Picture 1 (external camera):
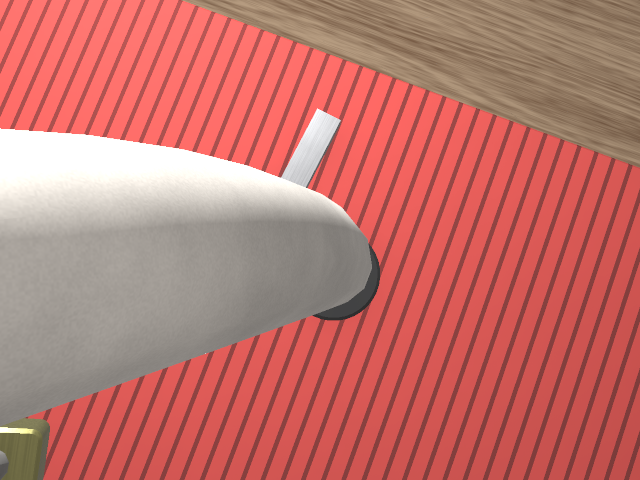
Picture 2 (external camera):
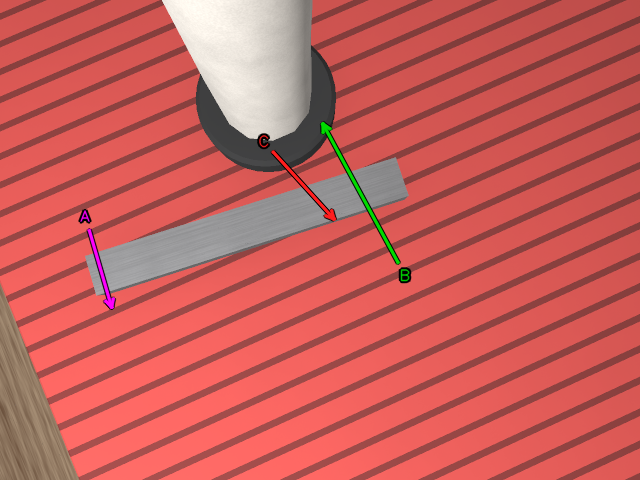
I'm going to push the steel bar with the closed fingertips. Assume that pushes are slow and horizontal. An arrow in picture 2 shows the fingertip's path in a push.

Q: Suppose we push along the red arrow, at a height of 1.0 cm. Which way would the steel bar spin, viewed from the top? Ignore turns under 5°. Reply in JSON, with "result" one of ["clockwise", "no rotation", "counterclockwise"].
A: {"result": "clockwise"}

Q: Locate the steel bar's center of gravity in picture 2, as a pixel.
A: [249, 227]
